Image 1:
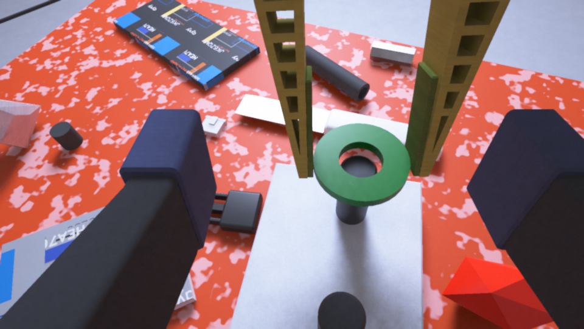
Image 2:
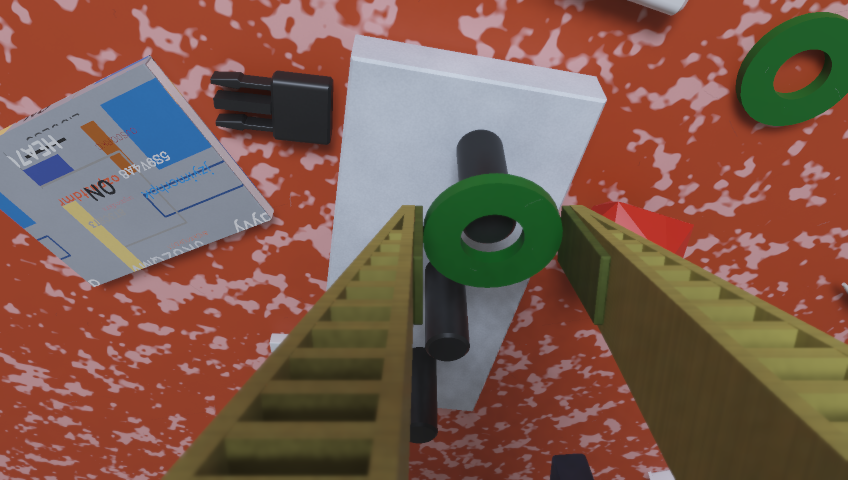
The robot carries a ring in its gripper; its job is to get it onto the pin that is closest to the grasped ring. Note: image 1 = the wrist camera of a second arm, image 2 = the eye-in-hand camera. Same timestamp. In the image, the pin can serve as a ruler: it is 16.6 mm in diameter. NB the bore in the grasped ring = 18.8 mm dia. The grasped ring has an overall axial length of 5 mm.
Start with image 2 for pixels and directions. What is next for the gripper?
It's lined up and straight, so push it straight on.
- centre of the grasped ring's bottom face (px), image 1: [359, 165]
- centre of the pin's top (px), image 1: [358, 168]
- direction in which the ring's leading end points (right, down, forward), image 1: [0.06, 0.57, 0.82]
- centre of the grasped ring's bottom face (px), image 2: [491, 228]
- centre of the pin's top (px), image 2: [489, 225]
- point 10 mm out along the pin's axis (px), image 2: [492, 248]
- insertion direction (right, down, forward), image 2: [0.00, -0.67, 0.75]
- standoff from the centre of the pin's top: 1.9 mm
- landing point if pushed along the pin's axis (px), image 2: [490, 224]
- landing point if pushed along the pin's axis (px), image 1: [359, 167]
